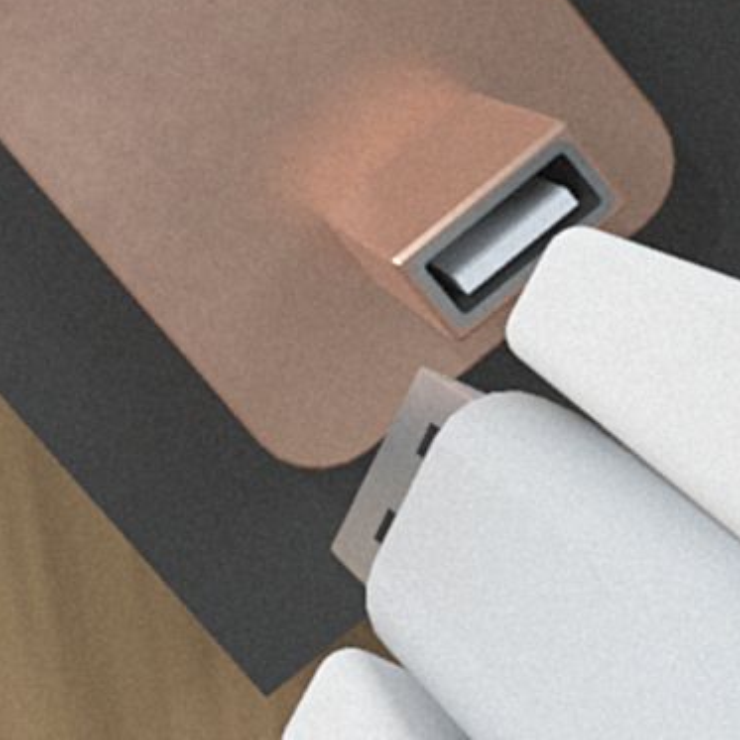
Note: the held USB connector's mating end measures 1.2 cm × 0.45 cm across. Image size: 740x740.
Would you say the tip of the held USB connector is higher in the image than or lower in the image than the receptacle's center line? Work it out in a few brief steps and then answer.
Tip at (407, 472), receptacle at (512, 233)
Gap along the axis ≈ 21.0 mm
Pushed straight in, it lands at (316, 378)
Its miss has a component of 143.7 px toward the bottom of the picture
Scale that way ≈ 14.28 px/mm
Offset = 143.7 / 14.28 = 10.1 mm
Answer: Lower
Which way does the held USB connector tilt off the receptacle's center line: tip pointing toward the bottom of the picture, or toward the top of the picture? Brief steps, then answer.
Tip at (407, 472)
30 mm back along its center line: (653, 665)
If it were straight, that would be at (622, 692)
The difference has a component of 26.2 px toward the top of the picture
At about 22.6 px/mm, that's 26.2 / 22.6 = 1.2 mm
Its rear end leans asin(1.2 / 30) = 2° that way, so its tip points toward the bottom of the picture
Answer: Down
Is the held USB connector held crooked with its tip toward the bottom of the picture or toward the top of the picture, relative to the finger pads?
Down
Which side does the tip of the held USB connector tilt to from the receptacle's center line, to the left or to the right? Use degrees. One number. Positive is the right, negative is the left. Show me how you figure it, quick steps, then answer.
Tip at (407, 472)
30 mm back along its center line: (653, 665)
If it were straight, that would be at (622, 692)
The difference has a component of 29.2 px to the right
At about 23.5 px/mm, that's 29.2 / 23.5 = 1.2 mm
Its rear end leans asin(1.2 / 30) = 2° that way, so its tip points to the left
Answer: -2
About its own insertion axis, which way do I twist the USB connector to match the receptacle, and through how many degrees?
Clockwise, through 24 degrees.
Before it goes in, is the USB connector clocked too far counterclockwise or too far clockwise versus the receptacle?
counterclockwise
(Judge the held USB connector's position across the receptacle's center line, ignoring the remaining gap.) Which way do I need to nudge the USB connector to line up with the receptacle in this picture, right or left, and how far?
Right, 13.2 mm
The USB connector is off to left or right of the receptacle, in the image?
Left
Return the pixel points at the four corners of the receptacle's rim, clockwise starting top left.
(421, 265), (562, 149), (604, 201), (463, 317)
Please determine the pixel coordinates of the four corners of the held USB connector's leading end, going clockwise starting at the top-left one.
(419, 364), (487, 395), (396, 580), (328, 549)
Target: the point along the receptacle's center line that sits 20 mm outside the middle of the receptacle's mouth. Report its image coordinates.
(636, 297)
